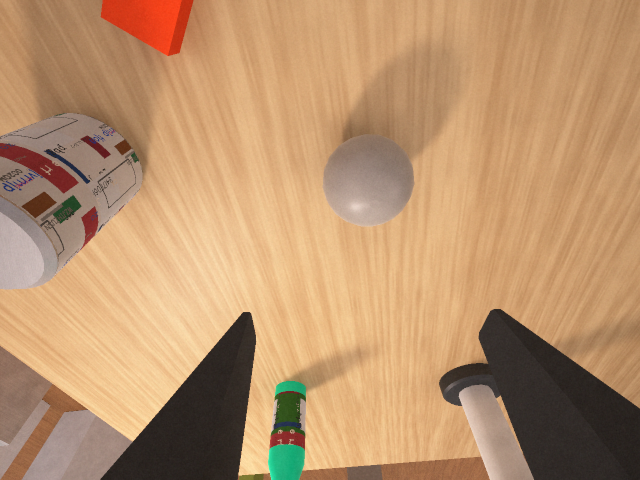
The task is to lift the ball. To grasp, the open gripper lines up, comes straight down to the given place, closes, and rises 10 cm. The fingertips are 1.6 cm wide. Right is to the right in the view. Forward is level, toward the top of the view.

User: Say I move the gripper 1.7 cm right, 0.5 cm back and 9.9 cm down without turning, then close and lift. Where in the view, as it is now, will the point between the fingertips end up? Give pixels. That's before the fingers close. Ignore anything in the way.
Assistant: (372, 202)

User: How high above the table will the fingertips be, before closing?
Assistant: 6.3 cm

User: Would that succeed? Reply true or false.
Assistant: false

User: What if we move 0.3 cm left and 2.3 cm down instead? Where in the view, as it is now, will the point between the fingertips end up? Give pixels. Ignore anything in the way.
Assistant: (356, 280)

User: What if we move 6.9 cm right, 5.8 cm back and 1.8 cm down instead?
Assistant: (480, 363)

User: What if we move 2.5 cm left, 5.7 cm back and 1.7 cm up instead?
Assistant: (305, 438)

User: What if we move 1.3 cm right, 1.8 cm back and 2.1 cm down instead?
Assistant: (386, 310)
